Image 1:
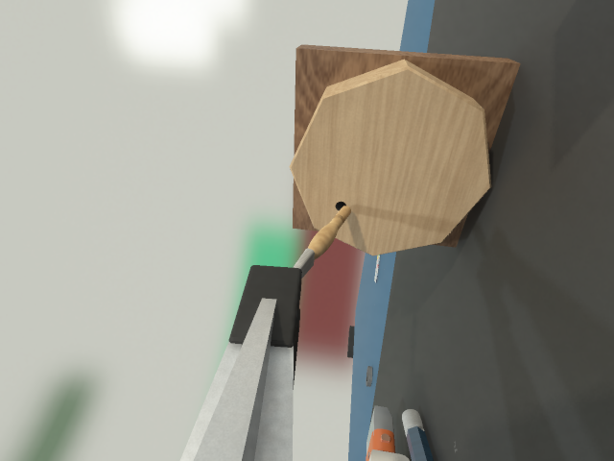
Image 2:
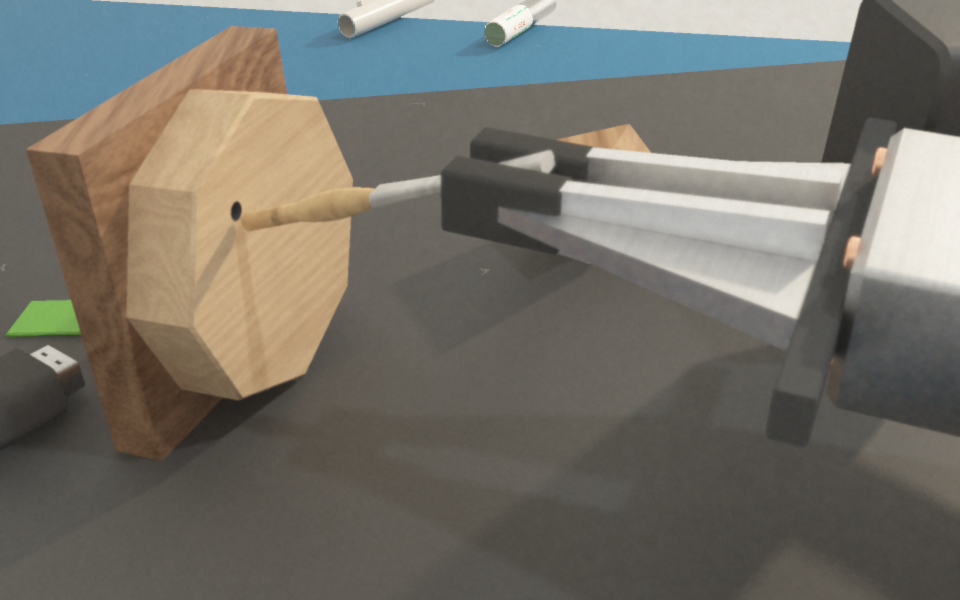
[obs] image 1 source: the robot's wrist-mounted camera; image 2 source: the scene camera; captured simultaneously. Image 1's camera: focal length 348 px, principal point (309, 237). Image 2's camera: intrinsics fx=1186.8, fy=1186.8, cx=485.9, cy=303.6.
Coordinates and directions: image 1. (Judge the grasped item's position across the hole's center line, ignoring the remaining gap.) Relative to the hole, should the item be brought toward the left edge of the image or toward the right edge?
It should be brought toward the left edge.
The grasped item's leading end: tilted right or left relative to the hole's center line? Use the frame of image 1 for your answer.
right
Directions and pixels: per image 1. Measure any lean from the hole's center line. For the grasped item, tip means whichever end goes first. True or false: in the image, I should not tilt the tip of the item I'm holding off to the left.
False
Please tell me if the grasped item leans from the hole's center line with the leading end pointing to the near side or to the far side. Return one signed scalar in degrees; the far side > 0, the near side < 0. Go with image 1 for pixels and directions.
0
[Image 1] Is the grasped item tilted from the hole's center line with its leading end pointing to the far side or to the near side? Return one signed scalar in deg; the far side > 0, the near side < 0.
0
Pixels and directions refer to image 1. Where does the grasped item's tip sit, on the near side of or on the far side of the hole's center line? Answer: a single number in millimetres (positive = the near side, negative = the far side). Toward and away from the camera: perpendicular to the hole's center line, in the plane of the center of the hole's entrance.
-0.1
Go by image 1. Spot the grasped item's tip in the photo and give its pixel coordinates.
(346, 210)
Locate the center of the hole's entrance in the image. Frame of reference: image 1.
(341, 206)
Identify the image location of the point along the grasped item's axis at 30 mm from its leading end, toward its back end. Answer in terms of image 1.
(314, 251)
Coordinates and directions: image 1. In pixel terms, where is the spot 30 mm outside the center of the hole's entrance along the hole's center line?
(334, 252)
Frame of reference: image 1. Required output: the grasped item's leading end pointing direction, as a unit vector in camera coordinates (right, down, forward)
[0.42, -0.49, 0.76]
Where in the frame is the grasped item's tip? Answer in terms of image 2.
(246, 222)
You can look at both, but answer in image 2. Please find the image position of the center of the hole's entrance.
(236, 211)
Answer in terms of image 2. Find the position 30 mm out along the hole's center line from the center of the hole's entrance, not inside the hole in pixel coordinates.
(363, 227)
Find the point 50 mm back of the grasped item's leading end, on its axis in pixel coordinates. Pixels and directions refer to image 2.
(449, 182)
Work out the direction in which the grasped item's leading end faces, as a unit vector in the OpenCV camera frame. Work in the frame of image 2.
[-0.87, 0.12, 0.48]
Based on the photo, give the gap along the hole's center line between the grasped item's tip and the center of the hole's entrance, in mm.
2.1 mm
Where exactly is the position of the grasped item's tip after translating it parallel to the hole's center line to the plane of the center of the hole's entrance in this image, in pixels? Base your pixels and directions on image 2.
(238, 221)
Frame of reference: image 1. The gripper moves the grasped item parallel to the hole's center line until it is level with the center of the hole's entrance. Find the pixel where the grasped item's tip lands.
(347, 207)
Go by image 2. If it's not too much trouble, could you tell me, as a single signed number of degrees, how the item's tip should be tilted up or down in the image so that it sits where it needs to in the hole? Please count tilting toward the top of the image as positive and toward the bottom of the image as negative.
+14°
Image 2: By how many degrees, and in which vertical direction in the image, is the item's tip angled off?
14° down
